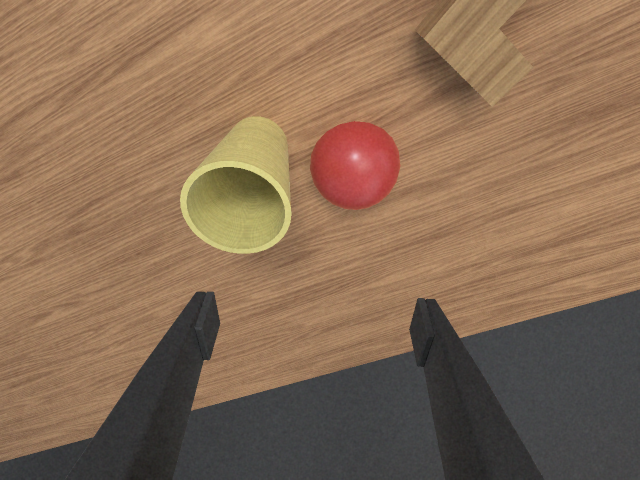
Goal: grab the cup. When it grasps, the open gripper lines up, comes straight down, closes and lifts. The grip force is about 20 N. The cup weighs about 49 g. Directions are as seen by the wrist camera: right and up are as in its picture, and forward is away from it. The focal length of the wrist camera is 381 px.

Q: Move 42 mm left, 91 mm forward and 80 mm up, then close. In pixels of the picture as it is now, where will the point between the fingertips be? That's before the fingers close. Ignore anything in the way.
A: (243, 140)

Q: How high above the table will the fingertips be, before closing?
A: 65 mm

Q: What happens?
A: It slips out as the fingers close.

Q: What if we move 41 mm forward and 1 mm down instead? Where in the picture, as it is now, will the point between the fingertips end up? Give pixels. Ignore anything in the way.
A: (316, 296)

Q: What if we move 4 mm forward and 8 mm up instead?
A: (315, 284)
